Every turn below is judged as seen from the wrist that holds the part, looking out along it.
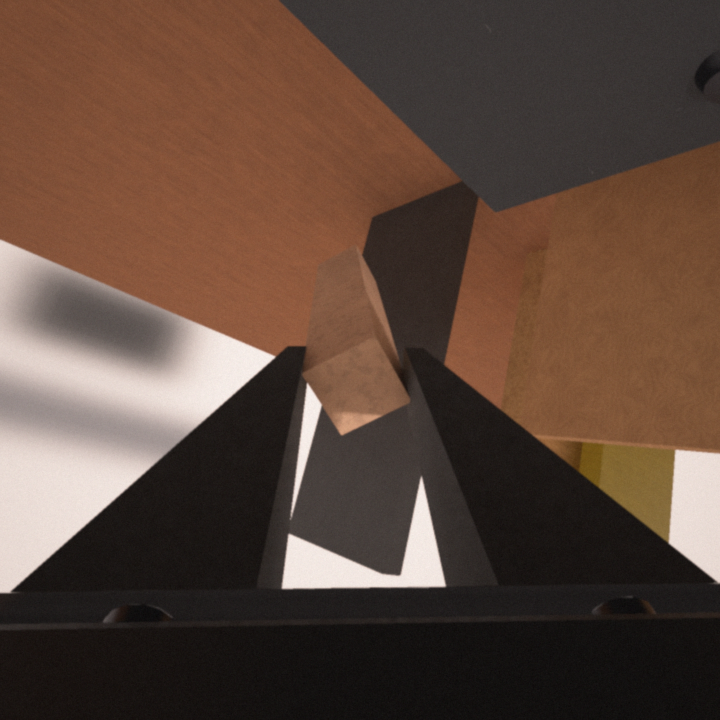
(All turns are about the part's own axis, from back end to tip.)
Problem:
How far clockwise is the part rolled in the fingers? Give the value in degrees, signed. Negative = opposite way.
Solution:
-30

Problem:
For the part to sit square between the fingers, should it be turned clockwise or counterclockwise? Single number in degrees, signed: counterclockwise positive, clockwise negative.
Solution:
-30
